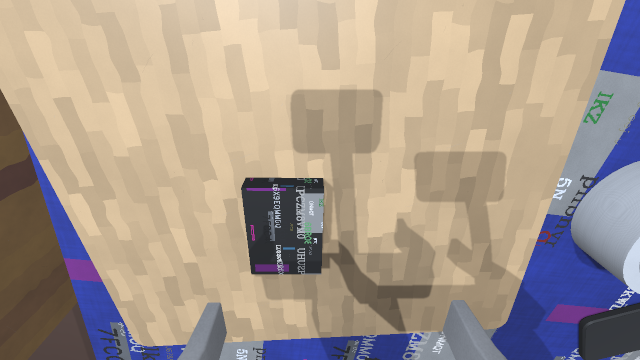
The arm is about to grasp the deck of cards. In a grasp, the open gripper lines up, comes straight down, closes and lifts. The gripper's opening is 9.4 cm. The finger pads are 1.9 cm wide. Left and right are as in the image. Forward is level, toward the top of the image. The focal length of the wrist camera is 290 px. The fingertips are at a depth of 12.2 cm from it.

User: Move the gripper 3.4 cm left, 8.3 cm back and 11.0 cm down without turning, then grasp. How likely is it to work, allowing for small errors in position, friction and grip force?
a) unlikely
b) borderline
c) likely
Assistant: b
